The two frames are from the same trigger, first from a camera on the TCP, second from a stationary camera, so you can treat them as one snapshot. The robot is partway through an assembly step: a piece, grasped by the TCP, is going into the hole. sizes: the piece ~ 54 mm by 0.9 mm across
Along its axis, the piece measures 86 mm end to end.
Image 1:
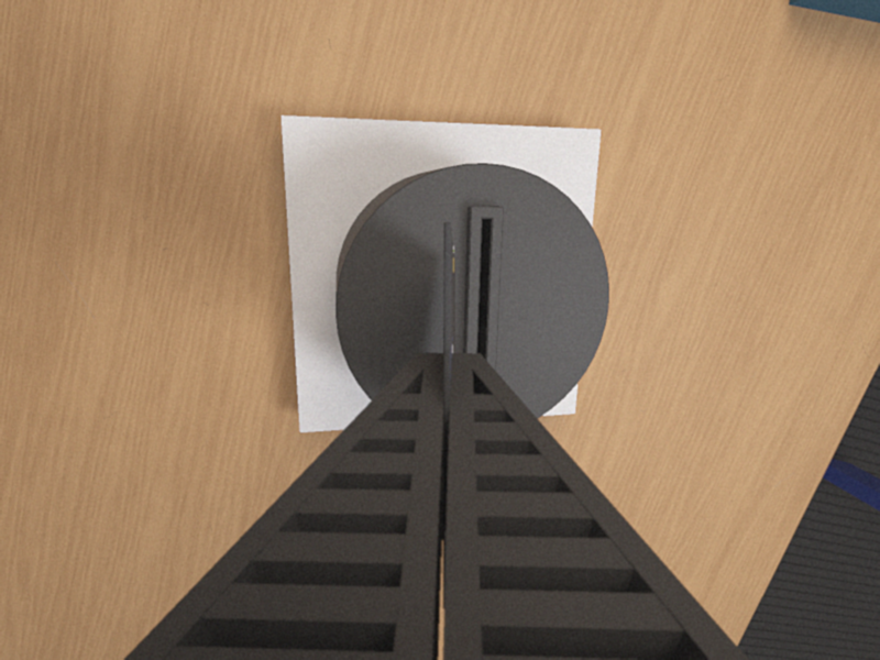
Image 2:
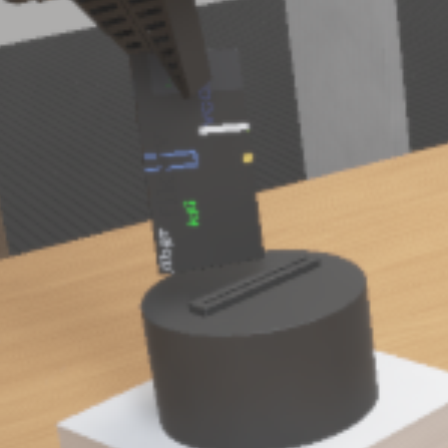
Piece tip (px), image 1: x=453, y=352
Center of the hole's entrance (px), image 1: x=483, y=309
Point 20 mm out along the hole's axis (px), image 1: x=502, y=324
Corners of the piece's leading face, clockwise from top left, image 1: x=452, y=268, x=455, y=268, x=454, y=435, x=451, y=435
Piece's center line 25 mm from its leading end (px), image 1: x=452, y=363
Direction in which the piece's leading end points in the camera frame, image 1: [0.04, -0.06, 1.00]
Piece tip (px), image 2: x=213, y=266
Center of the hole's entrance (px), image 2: x=255, y=279
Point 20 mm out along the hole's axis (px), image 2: x=249, y=233
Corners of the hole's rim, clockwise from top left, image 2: x=200, y=302, x=303, y=257, x=308, y=258, x=205, y=303
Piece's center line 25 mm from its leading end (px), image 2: x=205, y=204
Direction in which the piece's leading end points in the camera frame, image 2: [0.12, 0.99, 0.12]
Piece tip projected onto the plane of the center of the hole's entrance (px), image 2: x=215, y=283
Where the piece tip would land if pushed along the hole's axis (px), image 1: x=448, y=345

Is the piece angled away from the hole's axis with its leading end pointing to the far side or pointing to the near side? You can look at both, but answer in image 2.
Near side

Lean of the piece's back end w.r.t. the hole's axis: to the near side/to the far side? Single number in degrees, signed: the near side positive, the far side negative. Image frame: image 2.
-17

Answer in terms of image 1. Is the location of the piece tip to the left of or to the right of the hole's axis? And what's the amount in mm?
Left, 11 mm

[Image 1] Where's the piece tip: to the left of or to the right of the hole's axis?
Left
